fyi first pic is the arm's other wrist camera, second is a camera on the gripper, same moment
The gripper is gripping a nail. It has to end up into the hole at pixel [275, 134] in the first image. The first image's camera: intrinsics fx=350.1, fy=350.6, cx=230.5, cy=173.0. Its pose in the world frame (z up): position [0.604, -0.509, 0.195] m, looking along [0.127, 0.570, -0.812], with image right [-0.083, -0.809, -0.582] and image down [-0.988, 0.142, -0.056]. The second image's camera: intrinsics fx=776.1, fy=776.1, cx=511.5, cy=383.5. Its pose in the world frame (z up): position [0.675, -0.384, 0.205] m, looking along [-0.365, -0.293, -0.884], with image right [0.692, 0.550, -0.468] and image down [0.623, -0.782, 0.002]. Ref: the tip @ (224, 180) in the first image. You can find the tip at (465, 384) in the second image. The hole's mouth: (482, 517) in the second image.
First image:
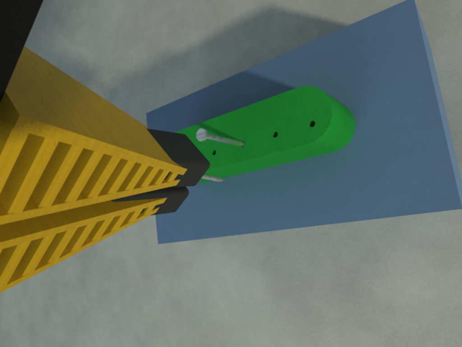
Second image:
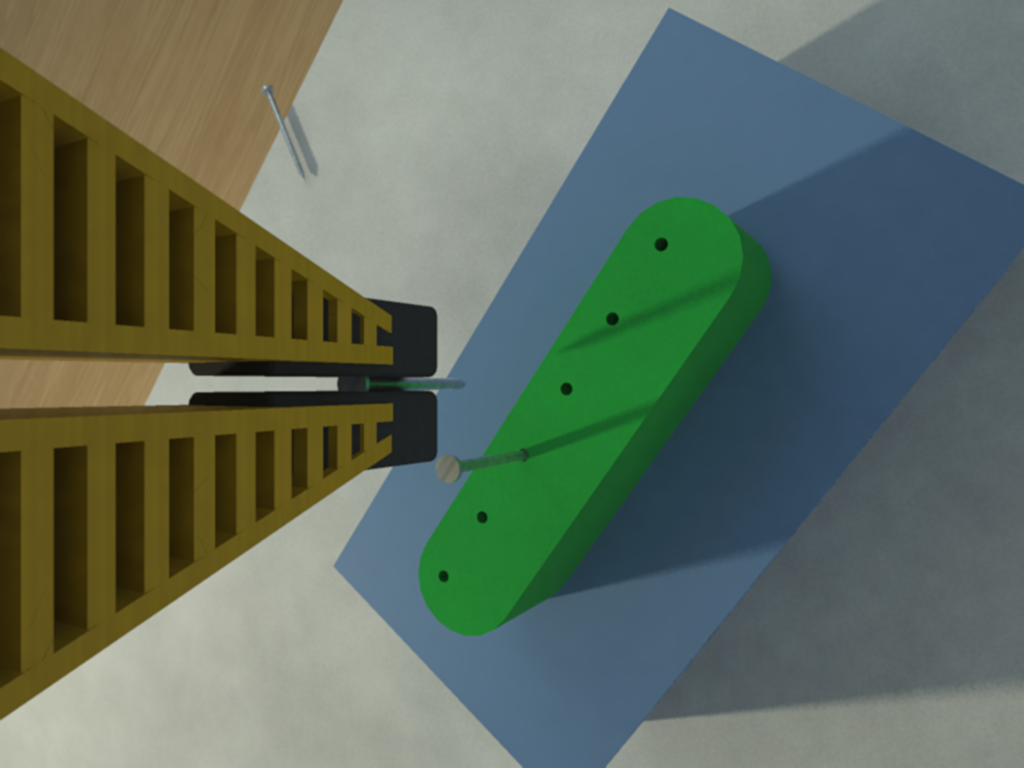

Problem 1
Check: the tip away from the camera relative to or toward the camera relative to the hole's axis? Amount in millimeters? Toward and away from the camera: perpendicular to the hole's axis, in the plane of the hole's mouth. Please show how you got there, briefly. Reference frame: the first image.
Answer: The first image: tip at (224, 180), hole at (275, 134)
The second image: tip at (465, 384), hole at (482, 517)
Let g be the gap along the axis, d the offset away from the first image's camera, and s the offset downward in the first image
s ≈ 20.5 mm
In the first image it looks 13.4 mm out along the axis: 0.5 g + 0.86 d - 0.13 s = 13.4
In the second image it looks -3.9 mm out along the axis: 0.52 g - 0.82 d + 0.21 s = -3.9
Solving: g = 7.1 mm, d = 14.5 mm
Final answer: Away, 14.5 mm
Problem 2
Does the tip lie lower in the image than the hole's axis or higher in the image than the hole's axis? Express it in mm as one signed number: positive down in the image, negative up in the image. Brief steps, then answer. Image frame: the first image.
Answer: Tip at (224, 180), hole at (275, 134)
Gap along the axis ≈ 7.3 mm
Pushed straight in, it lands at (234, 181)
Its miss has a component of 52.5 px down in the image
Scale that way ≈ 2.57 px/mm
Offset = 52.5 / 2.57 = 20.4 mm
Final answer: 20.4
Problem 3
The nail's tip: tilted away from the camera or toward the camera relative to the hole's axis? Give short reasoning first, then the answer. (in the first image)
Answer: If it were straight, the nail would be seen about 37° from end-on
It's seen about 44° from end-on
Its tail end leans 44 - 37 = 7° away from the camera, so its tip points toward the camera
Final answer: Toward
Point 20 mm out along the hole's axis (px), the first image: (246, 125)
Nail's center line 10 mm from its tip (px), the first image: (205, 176)
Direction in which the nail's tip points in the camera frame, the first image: [0.66, 0.15, 0.74]
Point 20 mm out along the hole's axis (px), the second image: (421, 536)
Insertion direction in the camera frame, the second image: [0.47, 0.00, 0.88]
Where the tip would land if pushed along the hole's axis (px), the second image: (485, 383)
